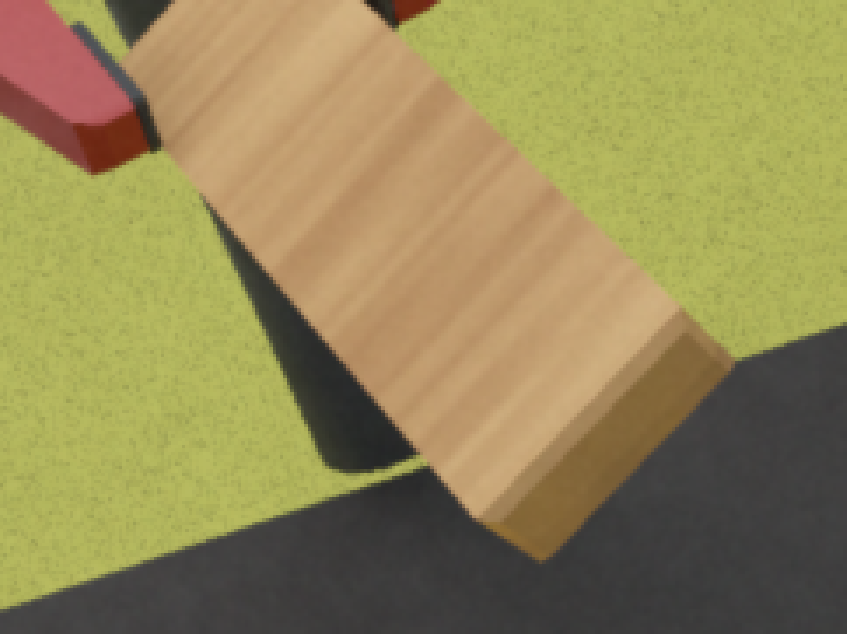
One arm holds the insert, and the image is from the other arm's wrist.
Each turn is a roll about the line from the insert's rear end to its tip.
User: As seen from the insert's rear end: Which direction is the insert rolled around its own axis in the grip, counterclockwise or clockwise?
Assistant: Clockwise
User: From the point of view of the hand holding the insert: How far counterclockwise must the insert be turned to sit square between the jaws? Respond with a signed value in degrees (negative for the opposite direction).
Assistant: 26
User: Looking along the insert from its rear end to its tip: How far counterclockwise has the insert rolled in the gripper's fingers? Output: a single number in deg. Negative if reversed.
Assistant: -26
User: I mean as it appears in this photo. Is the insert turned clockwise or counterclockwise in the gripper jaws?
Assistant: Counterclockwise
